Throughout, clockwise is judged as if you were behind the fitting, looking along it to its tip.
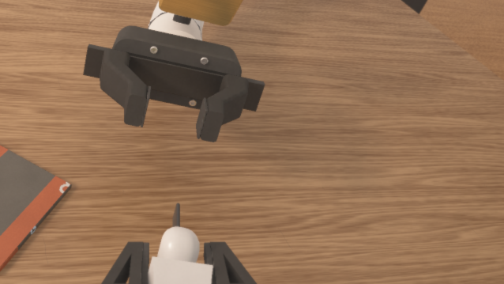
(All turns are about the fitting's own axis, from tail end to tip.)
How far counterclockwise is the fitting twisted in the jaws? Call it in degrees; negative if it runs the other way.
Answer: -10.0
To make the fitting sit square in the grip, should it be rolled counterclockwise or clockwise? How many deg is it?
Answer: 10.0° counterclockwise
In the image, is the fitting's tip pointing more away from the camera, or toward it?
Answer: Away
